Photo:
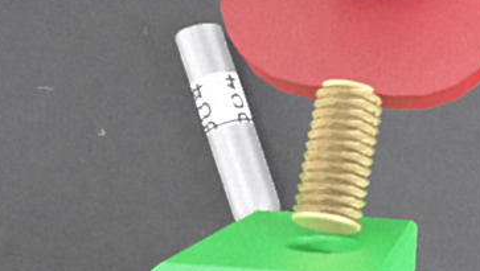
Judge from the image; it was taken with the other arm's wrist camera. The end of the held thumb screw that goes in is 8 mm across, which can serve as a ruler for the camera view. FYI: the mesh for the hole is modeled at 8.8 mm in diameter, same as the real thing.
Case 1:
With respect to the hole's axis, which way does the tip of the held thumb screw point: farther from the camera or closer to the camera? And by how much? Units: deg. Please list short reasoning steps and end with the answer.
If it were straight, the held thumb screw would be seen about 79° from end-on
It's seen about 101° from end-on
Its tail end leans 101 - 79 = 22° farther from the camera, so its tip points closer to the camera
=> 22 deg closer
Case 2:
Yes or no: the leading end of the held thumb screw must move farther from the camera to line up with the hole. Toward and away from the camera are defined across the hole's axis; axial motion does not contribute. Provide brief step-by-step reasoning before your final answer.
Tip at (325, 225), hole at (323, 244)
Gap along the axis ≈ 1.6 mm
Pushed straight in, it lands at (325, 239)
Its miss has a component of 5.2 px farther from the camera
Scale that way ≈ 1.91 px/mm
Offset = 5.2 / 1.91 = 2.7 mm
=> No
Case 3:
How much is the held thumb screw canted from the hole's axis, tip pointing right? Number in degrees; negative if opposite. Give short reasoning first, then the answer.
Tip at (325, 225)
20 mm back along its center line: (356, 65)
If it were straight, that would be at (334, 48)
The difference has a component of 24.2 px right
At about 8.86 px/mm, that's 24.2 / 8.86 = 2.7 mm
Its tail end leans asin(2.7 / 20) = 8° that way, so its tip points left
=> -8
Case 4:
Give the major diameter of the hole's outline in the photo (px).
81
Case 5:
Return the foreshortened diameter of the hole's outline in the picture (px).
17
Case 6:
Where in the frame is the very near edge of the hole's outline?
(322, 253)
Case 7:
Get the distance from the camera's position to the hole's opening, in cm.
9.7 cm
